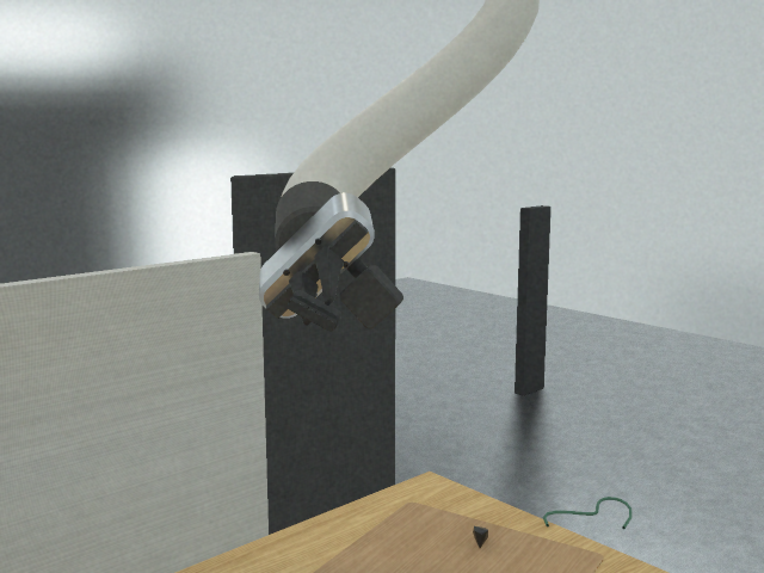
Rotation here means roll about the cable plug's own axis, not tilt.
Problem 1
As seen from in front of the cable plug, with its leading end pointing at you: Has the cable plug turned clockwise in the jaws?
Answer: No
